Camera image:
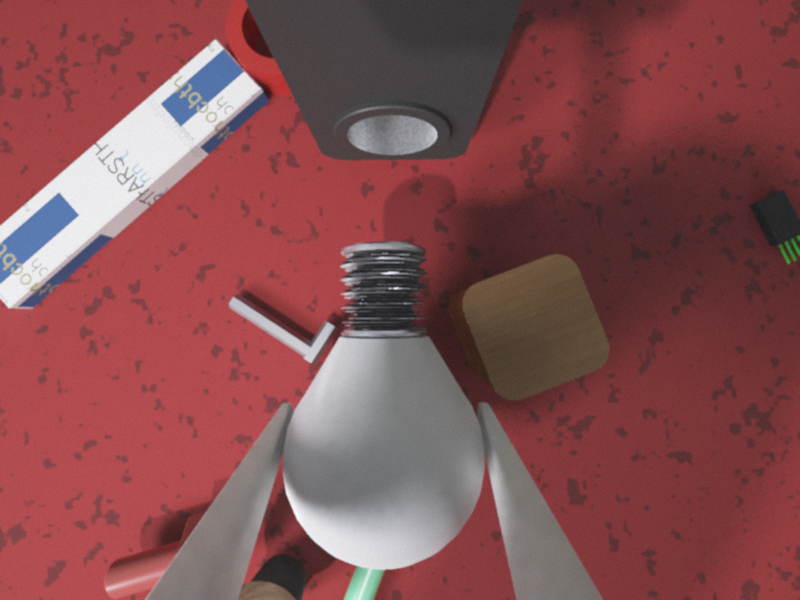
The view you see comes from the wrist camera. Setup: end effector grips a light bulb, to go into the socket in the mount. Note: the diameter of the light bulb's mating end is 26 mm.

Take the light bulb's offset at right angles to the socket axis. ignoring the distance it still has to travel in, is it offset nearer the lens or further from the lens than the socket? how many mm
further from the lens, 1.3 mm
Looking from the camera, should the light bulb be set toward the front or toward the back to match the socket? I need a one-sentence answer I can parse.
It should be set toward the front.
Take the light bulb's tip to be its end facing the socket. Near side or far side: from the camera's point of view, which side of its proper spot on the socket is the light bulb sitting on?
Far side
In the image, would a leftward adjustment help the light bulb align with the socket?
No
